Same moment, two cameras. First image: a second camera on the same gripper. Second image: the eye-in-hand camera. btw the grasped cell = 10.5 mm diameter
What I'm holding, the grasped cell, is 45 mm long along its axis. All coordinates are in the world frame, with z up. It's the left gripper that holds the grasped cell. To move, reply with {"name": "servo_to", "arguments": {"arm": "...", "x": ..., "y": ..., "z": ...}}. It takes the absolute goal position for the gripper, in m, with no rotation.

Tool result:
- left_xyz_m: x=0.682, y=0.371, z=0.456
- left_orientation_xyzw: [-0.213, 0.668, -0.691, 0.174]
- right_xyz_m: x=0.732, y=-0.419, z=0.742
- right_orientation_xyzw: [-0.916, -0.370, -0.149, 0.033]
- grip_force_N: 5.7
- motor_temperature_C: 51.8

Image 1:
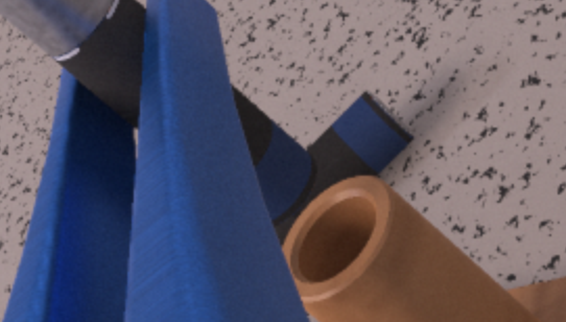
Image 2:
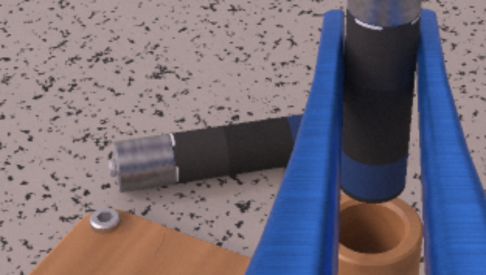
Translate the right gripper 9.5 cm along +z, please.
{"name": "servo_to", "arguments": {"arm": "right", "x": 0.732, "y": -0.419, "z": 0.837}}
